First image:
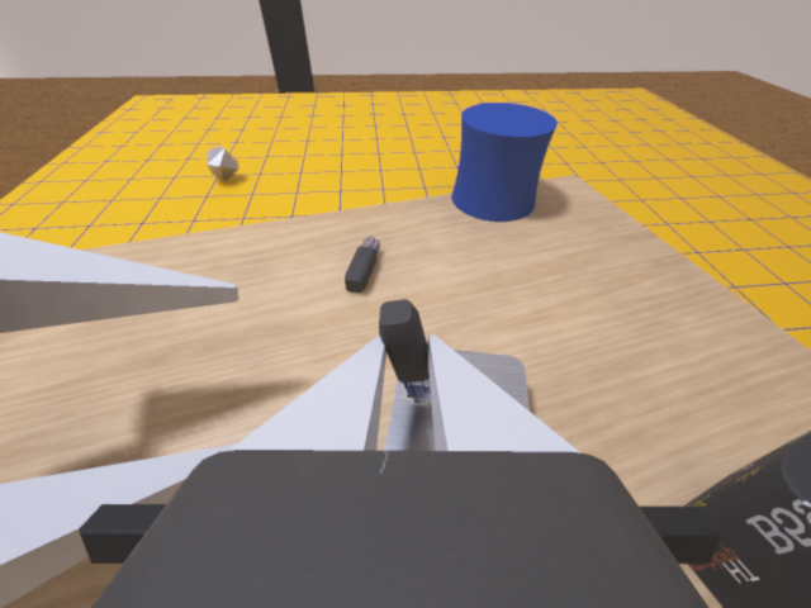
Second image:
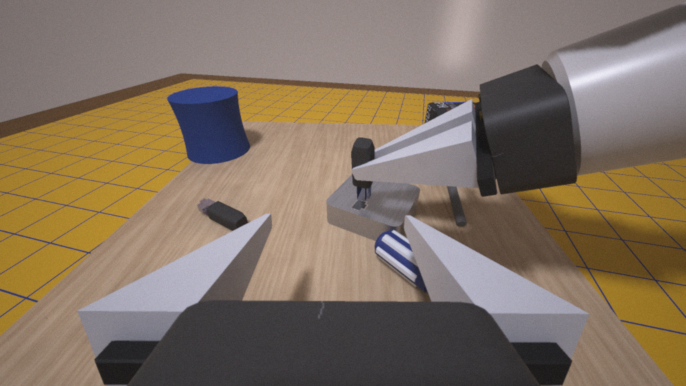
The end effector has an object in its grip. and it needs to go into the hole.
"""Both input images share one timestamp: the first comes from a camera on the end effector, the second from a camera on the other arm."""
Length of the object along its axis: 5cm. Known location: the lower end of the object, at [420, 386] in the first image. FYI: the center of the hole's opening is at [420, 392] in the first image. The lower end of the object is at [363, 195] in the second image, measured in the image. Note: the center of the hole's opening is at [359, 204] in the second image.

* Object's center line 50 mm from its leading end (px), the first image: [395, 311]
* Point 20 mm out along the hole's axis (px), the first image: [422, 367]
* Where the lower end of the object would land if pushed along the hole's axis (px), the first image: [419, 398]
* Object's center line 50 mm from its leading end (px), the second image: [362, 142]
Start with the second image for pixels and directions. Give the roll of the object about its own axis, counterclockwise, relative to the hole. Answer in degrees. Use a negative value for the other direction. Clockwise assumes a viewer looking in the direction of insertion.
+7
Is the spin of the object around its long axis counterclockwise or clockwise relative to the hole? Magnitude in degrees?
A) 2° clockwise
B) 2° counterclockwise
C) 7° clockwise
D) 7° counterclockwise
D
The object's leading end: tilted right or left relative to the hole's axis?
Right
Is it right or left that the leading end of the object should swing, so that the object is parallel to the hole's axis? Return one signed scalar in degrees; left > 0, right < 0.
+3
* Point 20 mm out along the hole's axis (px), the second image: [359, 184]
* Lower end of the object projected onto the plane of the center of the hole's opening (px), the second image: [362, 206]
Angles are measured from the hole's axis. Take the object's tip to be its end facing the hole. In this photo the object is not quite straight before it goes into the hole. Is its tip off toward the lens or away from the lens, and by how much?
Away from the lens, 12°
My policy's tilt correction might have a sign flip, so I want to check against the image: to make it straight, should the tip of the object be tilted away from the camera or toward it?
The tip should be tilted toward the camera.
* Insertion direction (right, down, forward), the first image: [-0.02, 0.69, 0.72]
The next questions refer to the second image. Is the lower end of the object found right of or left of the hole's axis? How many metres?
Right, 0.0032 m
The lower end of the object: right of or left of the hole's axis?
Right
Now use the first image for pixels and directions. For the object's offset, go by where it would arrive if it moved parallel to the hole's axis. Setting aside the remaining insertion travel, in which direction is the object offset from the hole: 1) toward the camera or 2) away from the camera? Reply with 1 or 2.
1
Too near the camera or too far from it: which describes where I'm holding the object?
Too near the camera.
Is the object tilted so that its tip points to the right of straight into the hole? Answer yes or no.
yes
